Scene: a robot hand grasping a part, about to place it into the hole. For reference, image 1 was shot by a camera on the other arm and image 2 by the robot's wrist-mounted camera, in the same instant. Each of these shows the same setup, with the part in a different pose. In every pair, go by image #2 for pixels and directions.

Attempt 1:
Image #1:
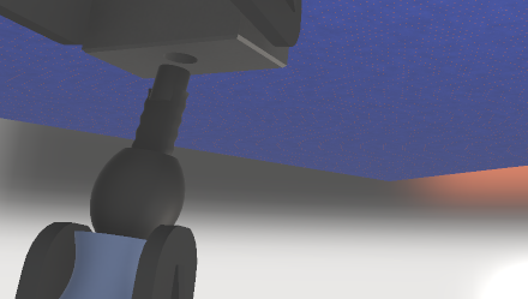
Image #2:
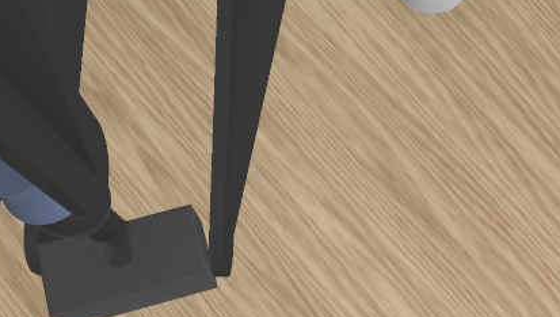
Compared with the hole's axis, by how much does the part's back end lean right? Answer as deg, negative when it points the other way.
-5
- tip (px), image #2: (117, 237)

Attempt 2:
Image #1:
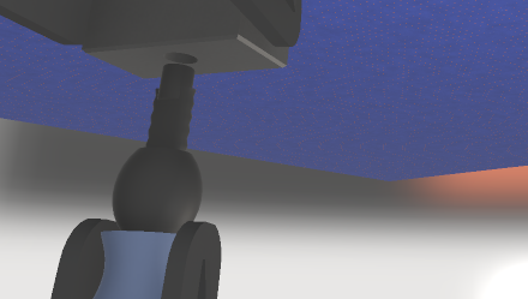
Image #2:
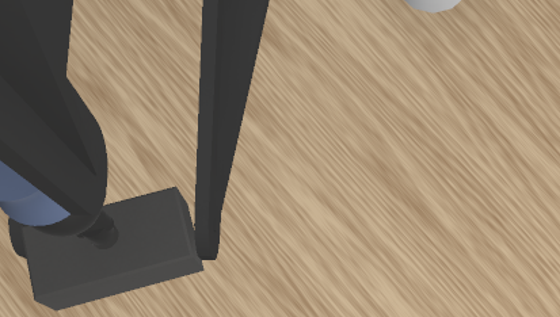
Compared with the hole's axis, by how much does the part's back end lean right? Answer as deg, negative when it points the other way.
0
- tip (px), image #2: (100, 232)

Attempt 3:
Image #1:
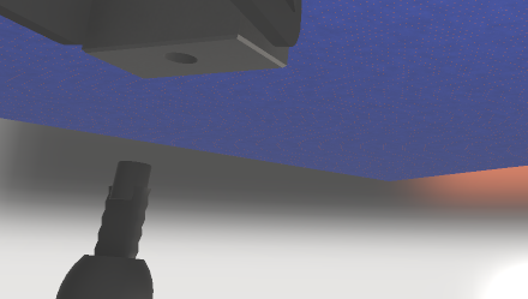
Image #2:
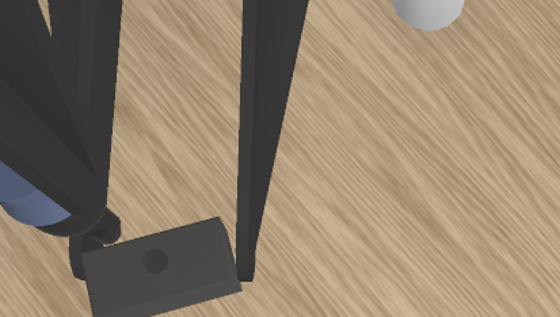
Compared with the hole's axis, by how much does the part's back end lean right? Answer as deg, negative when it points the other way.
-2
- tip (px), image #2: (108, 232)

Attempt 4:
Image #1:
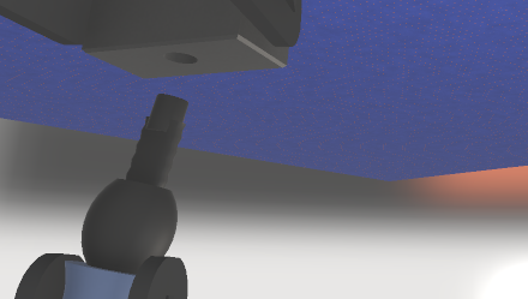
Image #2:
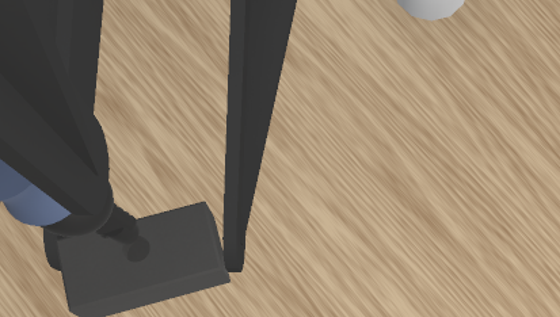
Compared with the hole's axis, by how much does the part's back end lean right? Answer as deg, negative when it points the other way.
-9
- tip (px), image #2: (126, 232)

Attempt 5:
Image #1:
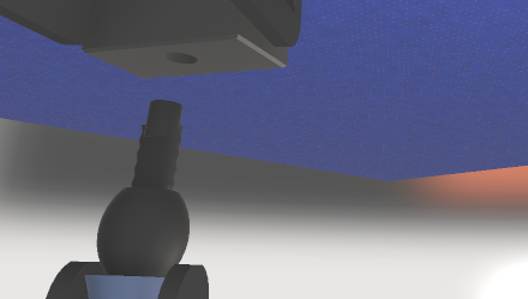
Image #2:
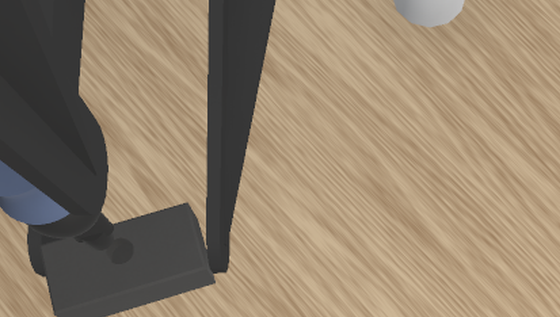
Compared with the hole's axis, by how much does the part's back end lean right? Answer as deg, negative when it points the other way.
0
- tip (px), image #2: (100, 238)

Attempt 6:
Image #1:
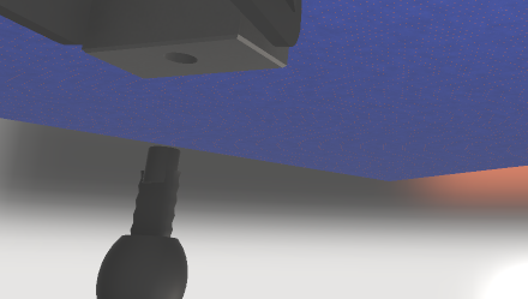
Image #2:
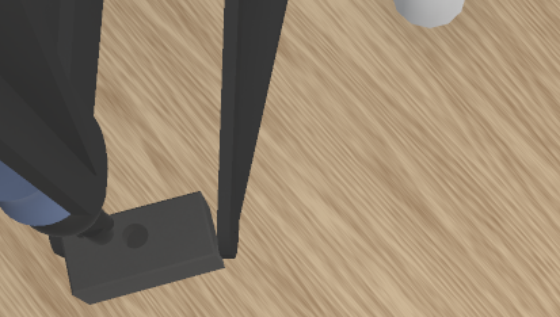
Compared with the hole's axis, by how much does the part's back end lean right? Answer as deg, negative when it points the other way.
0
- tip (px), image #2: (100, 232)
